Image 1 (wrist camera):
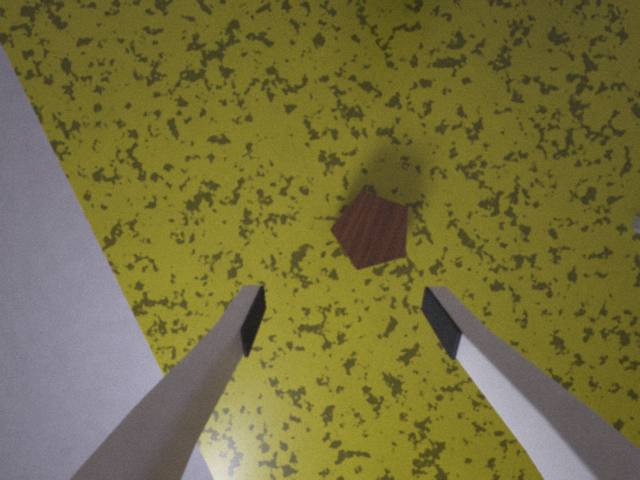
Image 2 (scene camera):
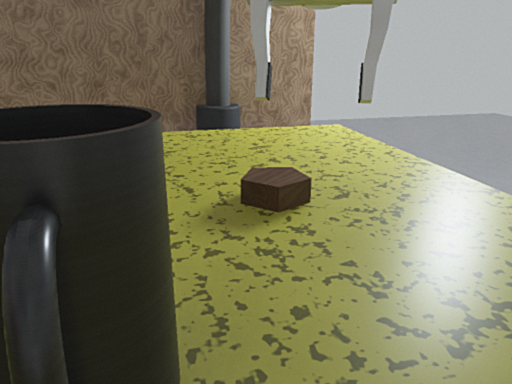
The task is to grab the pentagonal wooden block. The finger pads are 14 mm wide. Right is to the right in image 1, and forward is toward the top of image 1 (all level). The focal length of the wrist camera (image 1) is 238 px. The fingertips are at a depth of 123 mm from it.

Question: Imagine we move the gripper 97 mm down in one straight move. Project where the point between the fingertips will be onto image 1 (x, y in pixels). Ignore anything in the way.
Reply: (335, 270)

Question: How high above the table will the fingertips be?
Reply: -11 mm

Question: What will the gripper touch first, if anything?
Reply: The table

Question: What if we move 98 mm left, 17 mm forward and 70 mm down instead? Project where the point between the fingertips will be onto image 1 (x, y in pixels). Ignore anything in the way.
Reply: (217, 254)

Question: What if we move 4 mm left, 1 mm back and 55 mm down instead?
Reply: (331, 280)

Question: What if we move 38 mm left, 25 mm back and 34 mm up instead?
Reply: (251, 386)

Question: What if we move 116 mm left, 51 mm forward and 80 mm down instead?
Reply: (200, 214)

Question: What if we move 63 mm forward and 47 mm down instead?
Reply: (338, 192)

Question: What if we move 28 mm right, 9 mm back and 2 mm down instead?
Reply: (396, 314)

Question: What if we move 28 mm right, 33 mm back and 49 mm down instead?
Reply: (376, 325)

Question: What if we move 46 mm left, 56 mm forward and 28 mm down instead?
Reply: (267, 198)
